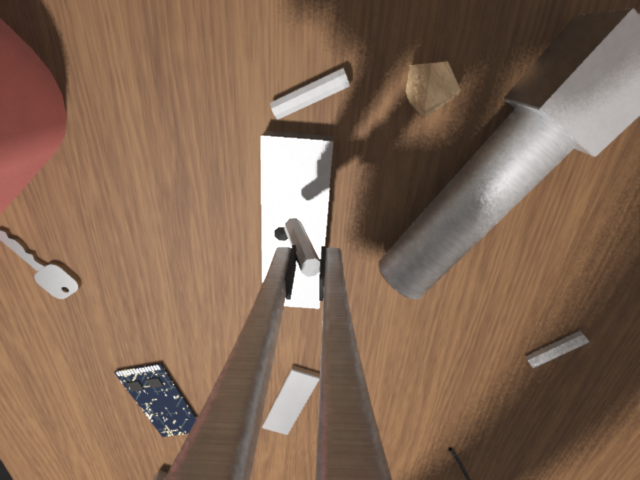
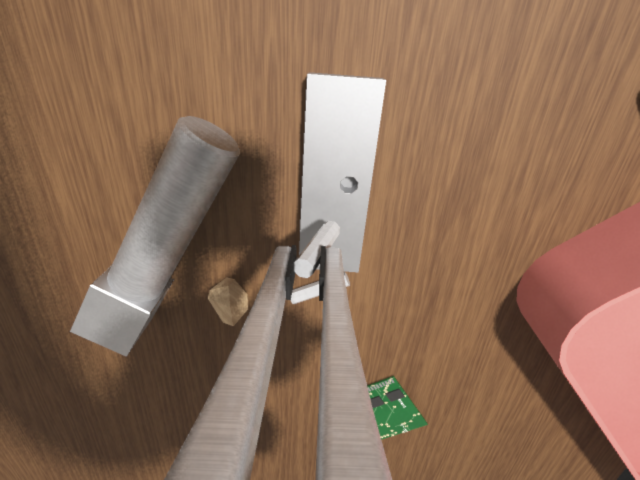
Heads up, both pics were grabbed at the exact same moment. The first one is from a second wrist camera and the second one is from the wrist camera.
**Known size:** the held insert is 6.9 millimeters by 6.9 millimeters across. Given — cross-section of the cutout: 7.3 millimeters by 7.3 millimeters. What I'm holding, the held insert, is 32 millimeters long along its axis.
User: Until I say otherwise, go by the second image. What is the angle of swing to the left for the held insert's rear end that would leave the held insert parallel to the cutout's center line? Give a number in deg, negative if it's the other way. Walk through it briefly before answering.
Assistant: Leading end at [331, 229]
30 mm back along its center line: [304, 265]
If it were straight, that would be at [330, 269]
The difference has a component of 25.8 px to the left
At about 3.02 px/mm, that's 25.8 / 3.02 = 8.5 mm
Its rear end leans asin(8.5 / 30) = 16° that way, so its leading end points to the right
Answer: -16

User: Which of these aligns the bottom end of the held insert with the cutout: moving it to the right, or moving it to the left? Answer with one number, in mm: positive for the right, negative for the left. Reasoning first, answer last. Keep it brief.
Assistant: Leading end at [331, 229], cutout at [349, 185]
Gap along the axis ≈ 16.8 mm
Pushed straight in, it lands at [331, 212]
Its miss has a component of 18.5 px to the left
Scale that way ≈ 2.3 px/mm
Offset = 18.5 / 2.3 = 8.0 mm
Answer: 8.0

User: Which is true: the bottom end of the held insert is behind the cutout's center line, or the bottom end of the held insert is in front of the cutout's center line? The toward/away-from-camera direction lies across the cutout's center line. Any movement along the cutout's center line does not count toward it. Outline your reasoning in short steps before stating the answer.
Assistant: The second image: leading end at [331, 229], cutout at [349, 185]
The first image: leading end at [293, 225], cutout at [282, 233]
Let g be the gap along the axis, d the offset away from the second image's camera, and s the offset to the right in the second image
s ≈ -8.0 mm
In the second image it looks 16.5 mm out along the axis: 0.34 g + 0.94 d + 0.07 s = 16.5
In the first image it looks -4.5 mm out along the axis: 0.48 g - 0.82 d + 0.31 s = -4.5
Solving: g = 16.6 mm, d = 12.2 mm
Answer: Behind
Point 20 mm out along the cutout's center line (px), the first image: [275, 256]
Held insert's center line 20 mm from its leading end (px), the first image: [303, 250]
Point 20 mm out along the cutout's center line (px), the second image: [351, 203]
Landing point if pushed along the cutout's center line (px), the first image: [296, 208]

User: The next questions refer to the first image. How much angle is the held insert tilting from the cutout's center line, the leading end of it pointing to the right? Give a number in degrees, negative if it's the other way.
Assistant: -16

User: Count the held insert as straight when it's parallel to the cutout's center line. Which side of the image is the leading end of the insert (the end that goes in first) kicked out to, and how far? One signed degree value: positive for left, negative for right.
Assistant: 16°
